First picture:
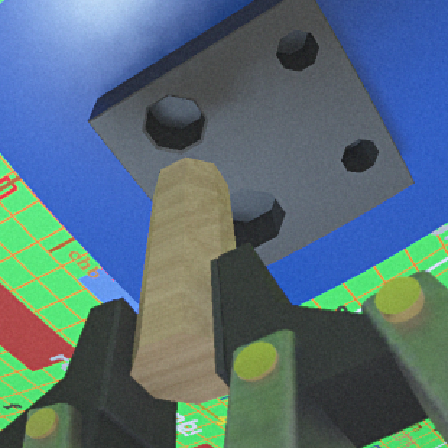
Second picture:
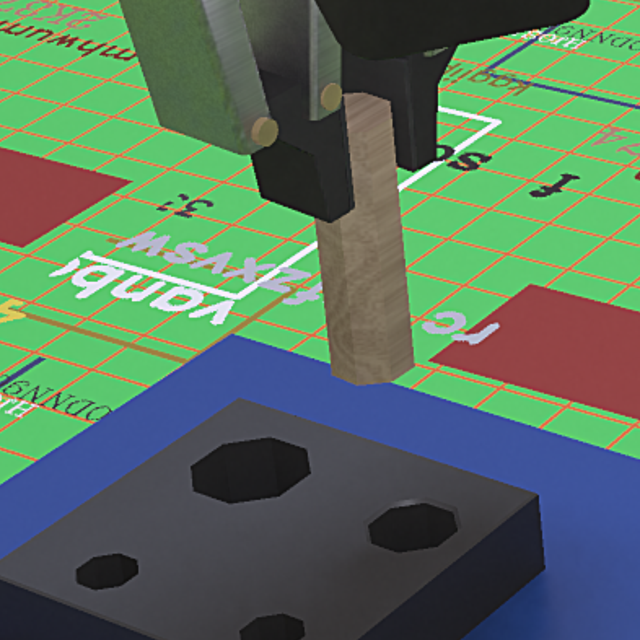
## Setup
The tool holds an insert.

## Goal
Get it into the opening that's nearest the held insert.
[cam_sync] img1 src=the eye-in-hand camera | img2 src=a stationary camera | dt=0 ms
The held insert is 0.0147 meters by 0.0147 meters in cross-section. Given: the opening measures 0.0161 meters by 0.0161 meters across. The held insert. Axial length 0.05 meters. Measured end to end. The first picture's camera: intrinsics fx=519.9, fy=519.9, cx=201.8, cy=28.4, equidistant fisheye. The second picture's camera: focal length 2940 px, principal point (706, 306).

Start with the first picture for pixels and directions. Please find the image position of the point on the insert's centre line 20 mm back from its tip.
(190, 245)

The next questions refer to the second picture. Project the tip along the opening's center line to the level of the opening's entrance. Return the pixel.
(394, 537)

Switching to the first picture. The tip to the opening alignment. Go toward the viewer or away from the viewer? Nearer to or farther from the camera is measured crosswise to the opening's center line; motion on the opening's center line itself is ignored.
away

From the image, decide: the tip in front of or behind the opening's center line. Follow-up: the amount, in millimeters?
3 mm in front

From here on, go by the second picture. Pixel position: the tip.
(372, 361)

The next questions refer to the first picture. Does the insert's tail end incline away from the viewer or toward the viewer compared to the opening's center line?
toward

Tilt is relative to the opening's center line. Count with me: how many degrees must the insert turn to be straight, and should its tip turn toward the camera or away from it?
3 degrees, toward the camera.

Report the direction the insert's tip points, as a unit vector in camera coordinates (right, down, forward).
[-0.01, -0.22, 0.98]

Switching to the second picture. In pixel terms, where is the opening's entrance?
(412, 524)

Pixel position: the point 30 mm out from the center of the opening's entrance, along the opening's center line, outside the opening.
(395, 385)

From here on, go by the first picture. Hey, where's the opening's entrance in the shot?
(174, 125)

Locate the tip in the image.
(190, 189)

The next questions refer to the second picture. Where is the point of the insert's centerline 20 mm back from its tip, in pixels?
(362, 264)

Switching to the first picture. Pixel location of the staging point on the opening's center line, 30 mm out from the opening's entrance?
(171, 182)

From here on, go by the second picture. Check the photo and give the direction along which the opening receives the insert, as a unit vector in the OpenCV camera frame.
[0.05, 0.87, 0.48]

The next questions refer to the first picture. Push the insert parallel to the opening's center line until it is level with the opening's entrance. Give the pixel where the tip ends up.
(190, 116)

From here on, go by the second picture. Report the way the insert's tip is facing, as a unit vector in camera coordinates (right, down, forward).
[0.03, 0.86, 0.52]

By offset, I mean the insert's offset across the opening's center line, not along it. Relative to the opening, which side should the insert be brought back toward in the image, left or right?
Right

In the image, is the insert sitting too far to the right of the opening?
No
